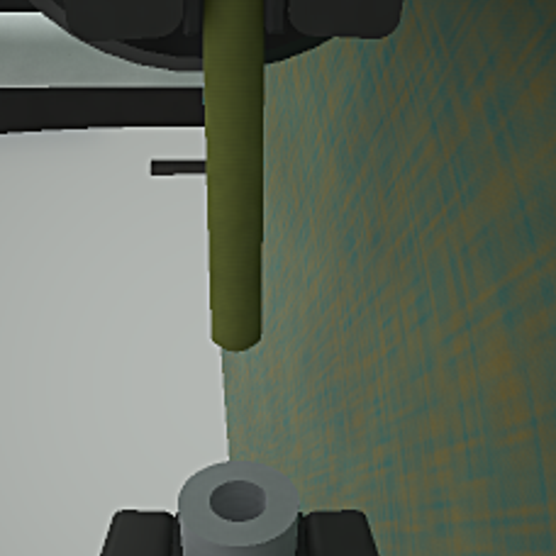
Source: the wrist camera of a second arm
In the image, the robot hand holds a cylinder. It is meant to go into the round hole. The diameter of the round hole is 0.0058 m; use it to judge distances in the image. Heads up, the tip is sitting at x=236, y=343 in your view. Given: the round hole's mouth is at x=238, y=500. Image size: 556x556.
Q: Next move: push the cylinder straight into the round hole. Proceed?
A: Yes. It's lined up and straight, so guide it straight in.
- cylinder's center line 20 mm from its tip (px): x=234, y=94
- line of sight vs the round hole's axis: 45.1 deg
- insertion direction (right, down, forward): [0.01, 0.83, 0.56]
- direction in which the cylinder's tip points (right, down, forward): [0.01, 0.83, 0.56]
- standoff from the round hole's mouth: 18 mm
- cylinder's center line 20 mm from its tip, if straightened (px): x=234, y=94
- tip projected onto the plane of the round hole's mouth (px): x=237, y=499
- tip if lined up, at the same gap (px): x=237, y=344
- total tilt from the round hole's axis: 0.0 deg
